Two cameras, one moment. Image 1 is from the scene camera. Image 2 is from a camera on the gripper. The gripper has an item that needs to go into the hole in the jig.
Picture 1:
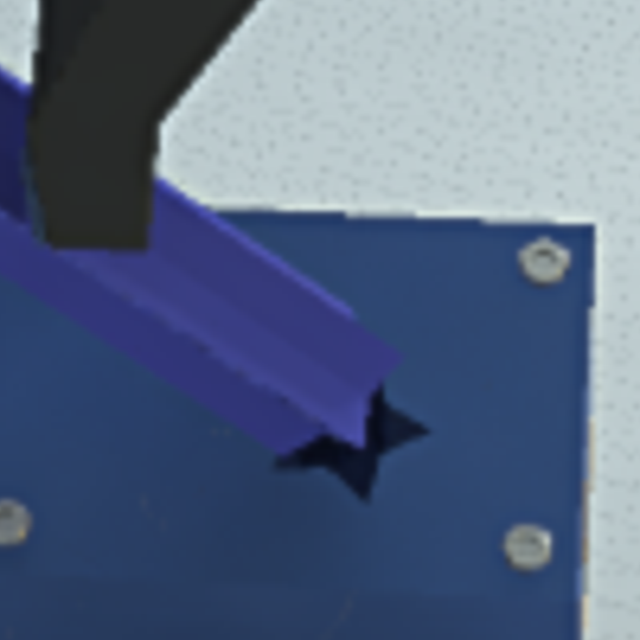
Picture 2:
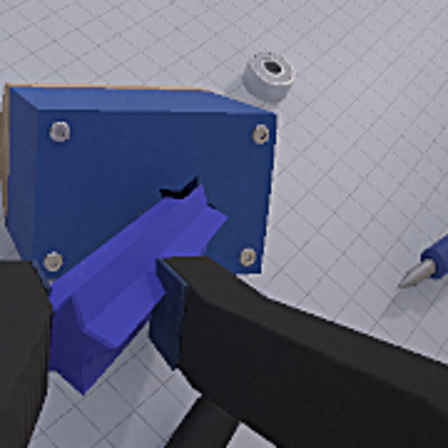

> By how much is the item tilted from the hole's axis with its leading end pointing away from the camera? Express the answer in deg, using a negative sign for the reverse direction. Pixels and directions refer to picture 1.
-6
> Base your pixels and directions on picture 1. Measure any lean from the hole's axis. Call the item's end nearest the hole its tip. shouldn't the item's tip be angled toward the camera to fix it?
no
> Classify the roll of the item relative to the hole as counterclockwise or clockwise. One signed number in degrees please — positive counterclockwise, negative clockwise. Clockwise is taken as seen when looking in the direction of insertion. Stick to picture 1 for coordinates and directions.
10
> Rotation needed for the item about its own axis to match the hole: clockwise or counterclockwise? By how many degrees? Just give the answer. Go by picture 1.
10° clockwise
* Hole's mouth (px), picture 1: (344, 426)
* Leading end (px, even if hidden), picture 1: (338, 390)
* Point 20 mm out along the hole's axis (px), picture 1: (338, 342)
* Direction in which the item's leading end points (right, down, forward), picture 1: [0.57, 0.33, 0.75]
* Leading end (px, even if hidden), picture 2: (194, 217)
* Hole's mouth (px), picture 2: (184, 209)
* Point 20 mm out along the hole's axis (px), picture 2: (212, 230)
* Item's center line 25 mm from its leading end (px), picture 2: (168, 242)
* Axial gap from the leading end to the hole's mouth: 8.5 mm
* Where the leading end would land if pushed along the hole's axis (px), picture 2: (182, 208)
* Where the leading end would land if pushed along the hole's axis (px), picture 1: (341, 425)
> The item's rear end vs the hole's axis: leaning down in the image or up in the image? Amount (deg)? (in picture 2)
0°
